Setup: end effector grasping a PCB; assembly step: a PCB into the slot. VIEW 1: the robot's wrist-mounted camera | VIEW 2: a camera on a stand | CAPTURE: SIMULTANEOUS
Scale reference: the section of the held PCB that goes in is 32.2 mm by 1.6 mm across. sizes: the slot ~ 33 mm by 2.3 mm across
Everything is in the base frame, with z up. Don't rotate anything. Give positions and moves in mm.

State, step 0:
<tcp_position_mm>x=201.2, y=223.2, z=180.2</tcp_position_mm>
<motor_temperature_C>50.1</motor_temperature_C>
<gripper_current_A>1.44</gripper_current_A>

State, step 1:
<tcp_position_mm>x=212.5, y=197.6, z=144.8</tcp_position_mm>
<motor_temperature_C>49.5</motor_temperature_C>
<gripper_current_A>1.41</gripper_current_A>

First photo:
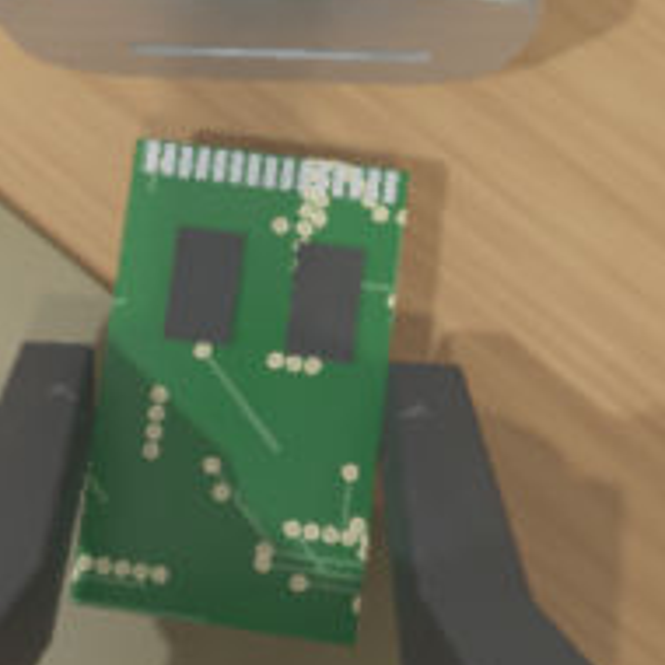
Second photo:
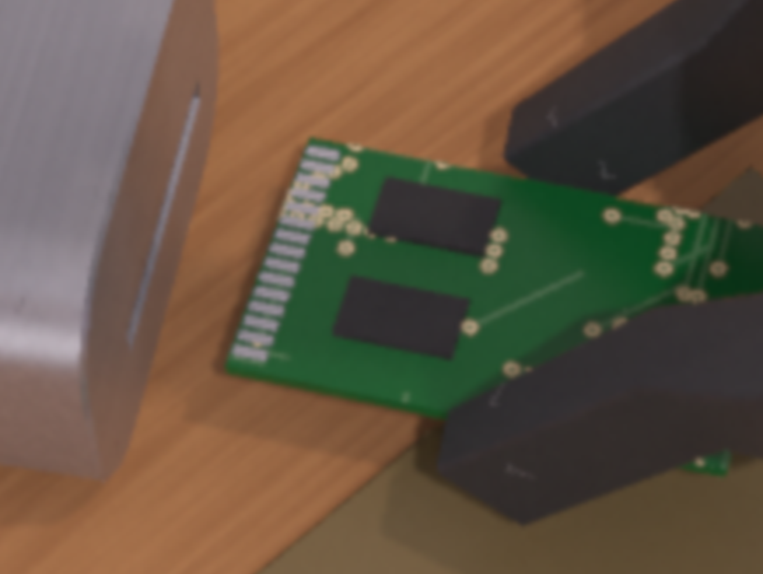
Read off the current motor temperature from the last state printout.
49.5 C
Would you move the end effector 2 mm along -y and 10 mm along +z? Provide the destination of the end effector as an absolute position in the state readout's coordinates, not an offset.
x=212.5, y=195.6, z=154.8
